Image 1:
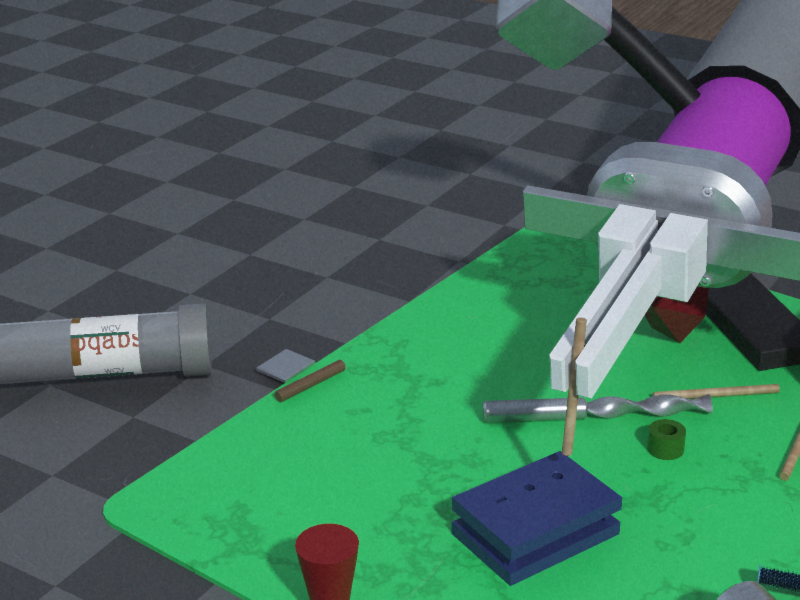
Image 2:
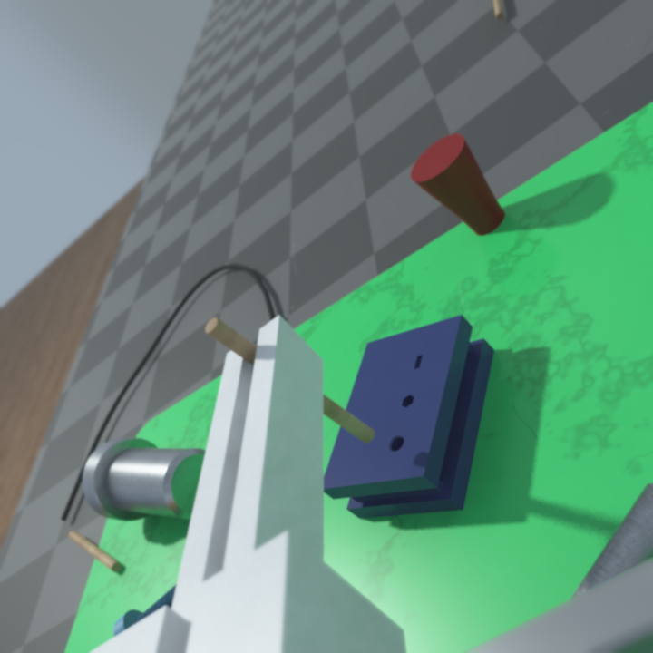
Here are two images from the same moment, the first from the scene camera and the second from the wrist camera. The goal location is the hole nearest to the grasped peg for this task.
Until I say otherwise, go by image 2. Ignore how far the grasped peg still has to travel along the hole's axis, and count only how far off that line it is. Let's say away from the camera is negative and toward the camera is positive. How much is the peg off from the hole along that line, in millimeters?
+1 mm
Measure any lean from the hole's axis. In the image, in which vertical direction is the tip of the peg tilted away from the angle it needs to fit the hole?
Up
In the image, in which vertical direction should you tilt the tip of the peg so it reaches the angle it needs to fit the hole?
Down
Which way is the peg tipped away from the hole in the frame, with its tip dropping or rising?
rising
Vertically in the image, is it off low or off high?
Low
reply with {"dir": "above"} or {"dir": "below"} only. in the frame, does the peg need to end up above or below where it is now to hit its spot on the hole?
{"dir": "above"}
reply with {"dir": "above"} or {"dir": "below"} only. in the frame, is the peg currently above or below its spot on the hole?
{"dir": "below"}
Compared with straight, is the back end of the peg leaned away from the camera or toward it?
Toward the camera
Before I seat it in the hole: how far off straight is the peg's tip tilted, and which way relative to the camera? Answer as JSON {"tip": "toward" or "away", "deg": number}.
{"tip": "away", "deg": 7}
